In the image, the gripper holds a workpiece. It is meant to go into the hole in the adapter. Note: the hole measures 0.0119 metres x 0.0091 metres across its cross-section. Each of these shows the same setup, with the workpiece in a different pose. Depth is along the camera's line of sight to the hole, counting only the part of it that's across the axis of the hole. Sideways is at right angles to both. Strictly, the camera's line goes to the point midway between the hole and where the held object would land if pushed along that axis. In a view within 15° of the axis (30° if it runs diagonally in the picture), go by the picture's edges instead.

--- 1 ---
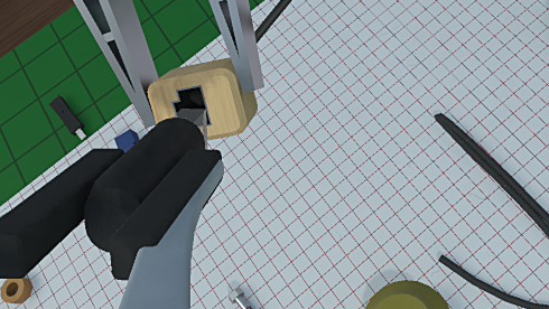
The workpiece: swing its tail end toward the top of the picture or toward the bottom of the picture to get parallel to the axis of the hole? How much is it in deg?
0°

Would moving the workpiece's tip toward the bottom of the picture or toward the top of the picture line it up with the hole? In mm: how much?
down, 0.1 mm

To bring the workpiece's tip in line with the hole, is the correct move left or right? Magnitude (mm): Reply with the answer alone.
left, 6.3 mm

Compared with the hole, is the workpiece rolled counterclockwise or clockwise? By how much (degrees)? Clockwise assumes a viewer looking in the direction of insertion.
clockwise, 13°

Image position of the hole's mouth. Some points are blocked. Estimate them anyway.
x=194, y=107

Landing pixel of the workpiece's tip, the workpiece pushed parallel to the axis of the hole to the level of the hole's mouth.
x=215, y=107

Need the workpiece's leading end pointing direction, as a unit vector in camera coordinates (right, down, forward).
[0.00, -0.24, 0.97]

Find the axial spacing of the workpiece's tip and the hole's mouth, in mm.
21.1 mm

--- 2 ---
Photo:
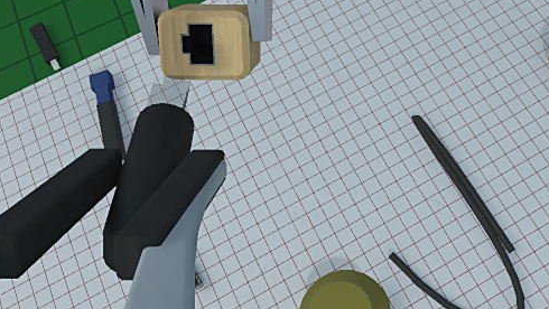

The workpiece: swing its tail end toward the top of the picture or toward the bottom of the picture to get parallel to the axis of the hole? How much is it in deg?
up, 19°

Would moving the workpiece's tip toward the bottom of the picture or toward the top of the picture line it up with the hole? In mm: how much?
up, 9.0 mm

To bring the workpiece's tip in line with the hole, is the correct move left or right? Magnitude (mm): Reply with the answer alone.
right, 0.6 mm

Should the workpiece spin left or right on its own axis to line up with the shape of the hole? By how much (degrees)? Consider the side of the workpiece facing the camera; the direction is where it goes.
left, 22°

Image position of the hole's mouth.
x=201, y=44

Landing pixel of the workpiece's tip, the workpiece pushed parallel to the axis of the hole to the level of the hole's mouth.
x=201, y=73

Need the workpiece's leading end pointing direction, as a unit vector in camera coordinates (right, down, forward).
[-0.14, -0.53, 0.84]

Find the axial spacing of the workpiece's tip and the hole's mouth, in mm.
27.1 mm

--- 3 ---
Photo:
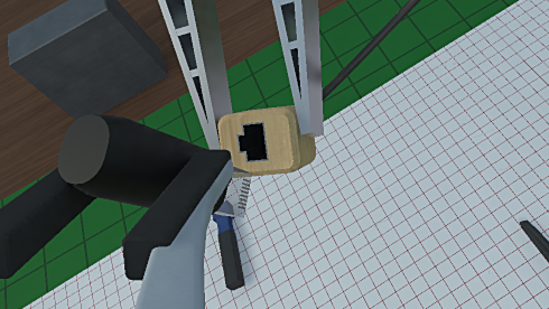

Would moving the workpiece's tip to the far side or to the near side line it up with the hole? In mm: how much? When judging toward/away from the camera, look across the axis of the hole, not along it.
far side, 7.9 mm

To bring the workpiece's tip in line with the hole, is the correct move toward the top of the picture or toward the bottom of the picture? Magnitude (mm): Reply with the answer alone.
up, 12.2 mm

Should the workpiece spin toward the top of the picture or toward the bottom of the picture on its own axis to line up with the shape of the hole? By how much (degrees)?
up, 9°

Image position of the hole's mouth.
x=255, y=142

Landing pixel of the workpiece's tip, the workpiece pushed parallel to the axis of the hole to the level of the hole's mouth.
x=289, y=168

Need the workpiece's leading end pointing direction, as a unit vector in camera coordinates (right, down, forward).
[0.33, 0.31, 0.89]

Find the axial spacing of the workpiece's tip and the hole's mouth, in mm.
40.1 mm

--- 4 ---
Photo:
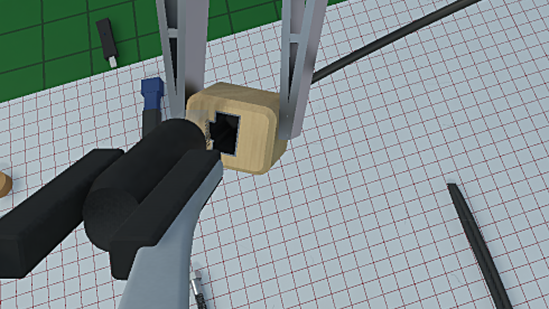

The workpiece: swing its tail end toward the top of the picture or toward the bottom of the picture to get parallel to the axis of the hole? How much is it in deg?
up, 2°

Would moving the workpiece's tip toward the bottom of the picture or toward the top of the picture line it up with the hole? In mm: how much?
down, 5.1 mm

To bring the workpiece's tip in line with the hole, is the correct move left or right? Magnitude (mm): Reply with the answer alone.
right, 2.0 mm

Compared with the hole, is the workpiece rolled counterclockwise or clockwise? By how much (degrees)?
counterclockwise, 9°

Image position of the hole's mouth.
x=225, y=133

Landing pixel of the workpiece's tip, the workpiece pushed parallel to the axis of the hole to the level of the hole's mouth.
x=218, y=116

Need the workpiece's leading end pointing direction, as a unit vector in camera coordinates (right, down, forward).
[0.01, -0.23, 0.97]

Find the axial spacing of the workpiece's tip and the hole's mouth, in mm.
14.4 mm

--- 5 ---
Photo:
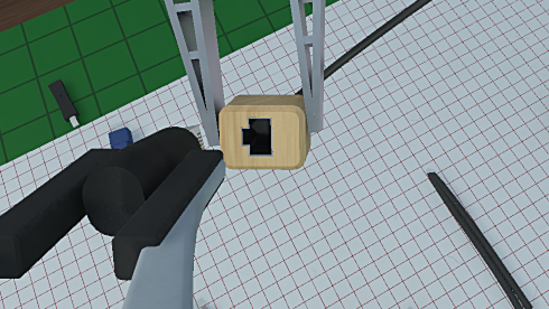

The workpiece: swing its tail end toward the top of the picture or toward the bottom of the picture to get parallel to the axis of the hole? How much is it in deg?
down, 6°

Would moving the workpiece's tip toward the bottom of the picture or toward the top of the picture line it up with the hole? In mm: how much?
down, 5.3 mm

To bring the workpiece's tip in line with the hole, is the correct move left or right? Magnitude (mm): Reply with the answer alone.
right, 12.8 mm

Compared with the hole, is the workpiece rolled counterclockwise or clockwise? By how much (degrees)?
counterclockwise, 13°

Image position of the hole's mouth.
x=260, y=137

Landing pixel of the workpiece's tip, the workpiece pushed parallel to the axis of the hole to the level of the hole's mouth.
x=219, y=120

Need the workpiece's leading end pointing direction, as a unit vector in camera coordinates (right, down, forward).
[-0.03, -0.08, 1.00]

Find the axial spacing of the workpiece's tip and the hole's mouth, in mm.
30.2 mm

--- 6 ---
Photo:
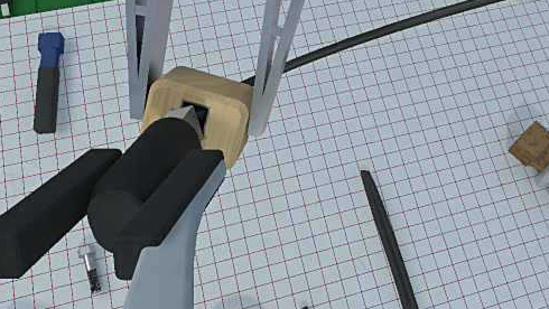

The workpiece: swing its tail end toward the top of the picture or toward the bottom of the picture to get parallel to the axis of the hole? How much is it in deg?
up, 1°

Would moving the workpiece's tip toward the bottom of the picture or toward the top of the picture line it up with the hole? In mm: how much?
0.0 mm

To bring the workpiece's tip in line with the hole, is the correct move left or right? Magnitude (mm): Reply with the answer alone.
right, 0.1 mm

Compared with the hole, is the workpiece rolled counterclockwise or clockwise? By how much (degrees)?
counterclockwise, 31°

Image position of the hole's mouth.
x=191, y=124

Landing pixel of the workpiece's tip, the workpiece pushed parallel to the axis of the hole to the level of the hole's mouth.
x=190, y=124

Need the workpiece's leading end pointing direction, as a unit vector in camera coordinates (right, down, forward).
[-0.05, -0.25, 0.97]

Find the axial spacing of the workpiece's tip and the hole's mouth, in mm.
2.9 mm

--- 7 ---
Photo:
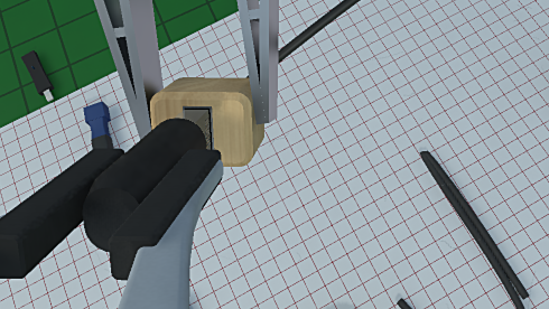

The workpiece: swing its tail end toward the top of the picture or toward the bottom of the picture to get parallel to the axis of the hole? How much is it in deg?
0°

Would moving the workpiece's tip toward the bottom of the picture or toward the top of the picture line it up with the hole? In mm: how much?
0.0 mm

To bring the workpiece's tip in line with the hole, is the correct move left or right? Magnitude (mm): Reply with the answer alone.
0.0 mm

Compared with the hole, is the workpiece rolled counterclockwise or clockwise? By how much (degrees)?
0°

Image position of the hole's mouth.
x=198, y=129

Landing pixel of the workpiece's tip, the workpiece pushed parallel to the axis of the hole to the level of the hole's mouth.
x=198, y=129

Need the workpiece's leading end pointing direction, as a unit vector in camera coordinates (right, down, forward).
[0.01, -0.23, 0.97]

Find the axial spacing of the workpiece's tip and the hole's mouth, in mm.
0.9 mm
